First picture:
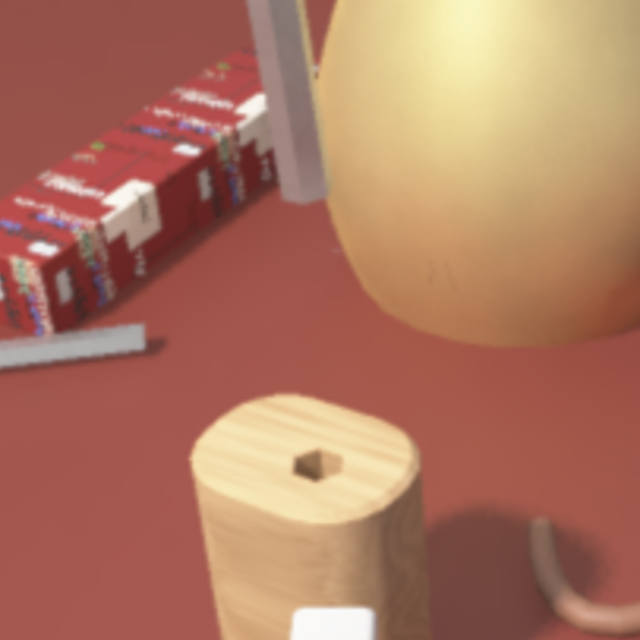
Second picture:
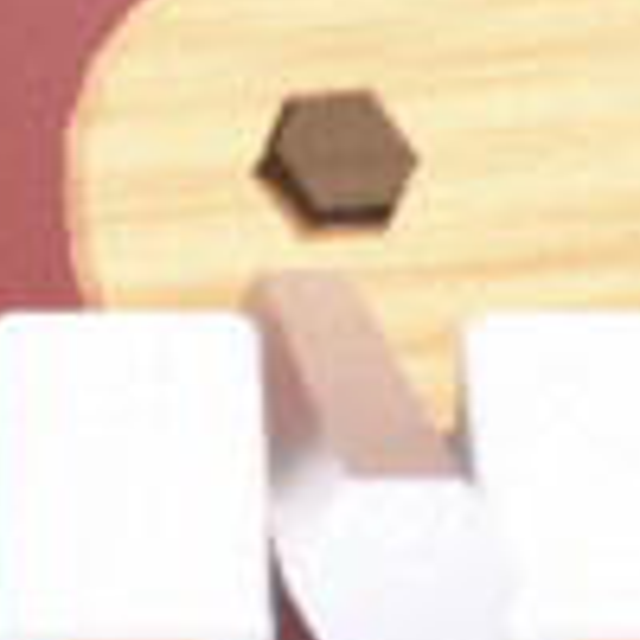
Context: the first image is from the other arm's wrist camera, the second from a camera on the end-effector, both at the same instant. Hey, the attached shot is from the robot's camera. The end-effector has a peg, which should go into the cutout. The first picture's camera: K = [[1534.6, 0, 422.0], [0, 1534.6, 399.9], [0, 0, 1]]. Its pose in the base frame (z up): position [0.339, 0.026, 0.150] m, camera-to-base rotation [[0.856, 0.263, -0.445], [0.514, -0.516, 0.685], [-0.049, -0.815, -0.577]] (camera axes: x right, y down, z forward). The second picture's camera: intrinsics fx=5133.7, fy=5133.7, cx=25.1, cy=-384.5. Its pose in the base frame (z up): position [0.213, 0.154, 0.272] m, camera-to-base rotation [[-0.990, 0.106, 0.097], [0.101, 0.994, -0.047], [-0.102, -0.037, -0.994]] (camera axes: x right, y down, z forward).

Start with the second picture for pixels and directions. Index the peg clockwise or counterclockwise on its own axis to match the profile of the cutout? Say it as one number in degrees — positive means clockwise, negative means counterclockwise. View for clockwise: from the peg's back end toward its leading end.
-6
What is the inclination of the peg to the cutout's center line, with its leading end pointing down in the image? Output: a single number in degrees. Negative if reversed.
-1
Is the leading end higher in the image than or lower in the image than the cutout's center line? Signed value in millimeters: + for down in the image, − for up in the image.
4
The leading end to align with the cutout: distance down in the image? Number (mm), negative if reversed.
-4
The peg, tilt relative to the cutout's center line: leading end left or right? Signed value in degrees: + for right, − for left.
-6
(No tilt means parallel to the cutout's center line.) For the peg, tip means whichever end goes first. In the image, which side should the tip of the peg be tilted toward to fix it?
Right
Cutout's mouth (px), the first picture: (318, 463)
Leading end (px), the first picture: (308, 192)
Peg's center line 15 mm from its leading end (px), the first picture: (290, 86)
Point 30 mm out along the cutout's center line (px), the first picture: (299, 292)
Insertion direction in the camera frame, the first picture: [0.05, 0.82, 0.58]
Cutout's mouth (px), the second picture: (334, 168)
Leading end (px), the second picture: (301, 343)
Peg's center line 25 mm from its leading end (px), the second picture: (337, 426)
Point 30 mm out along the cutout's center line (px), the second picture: (307, 215)
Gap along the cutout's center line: 43 mm
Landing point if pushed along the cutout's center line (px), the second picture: (343, 253)
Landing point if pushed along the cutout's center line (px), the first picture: (334, 448)
